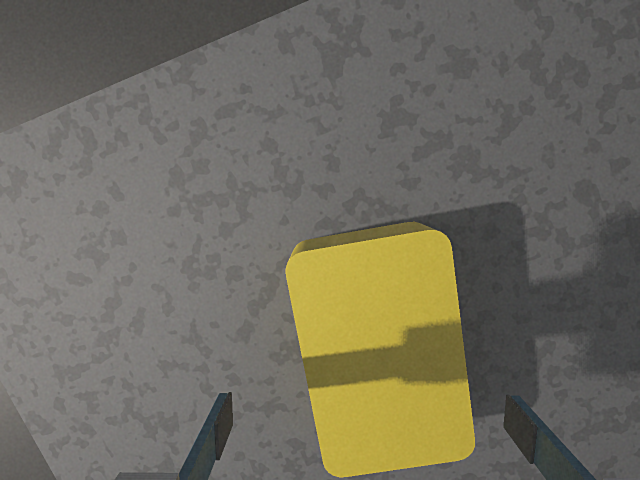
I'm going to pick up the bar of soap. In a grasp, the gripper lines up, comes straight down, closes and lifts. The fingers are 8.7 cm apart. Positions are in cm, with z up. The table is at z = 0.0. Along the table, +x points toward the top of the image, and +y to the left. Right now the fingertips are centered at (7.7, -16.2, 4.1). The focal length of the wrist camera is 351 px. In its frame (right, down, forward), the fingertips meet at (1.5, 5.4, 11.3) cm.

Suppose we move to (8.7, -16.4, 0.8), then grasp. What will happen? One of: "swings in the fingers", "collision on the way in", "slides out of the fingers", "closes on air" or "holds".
holds

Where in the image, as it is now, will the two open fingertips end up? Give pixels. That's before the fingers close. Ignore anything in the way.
(256, 335) and (469, 336)

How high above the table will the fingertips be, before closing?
0.8 cm
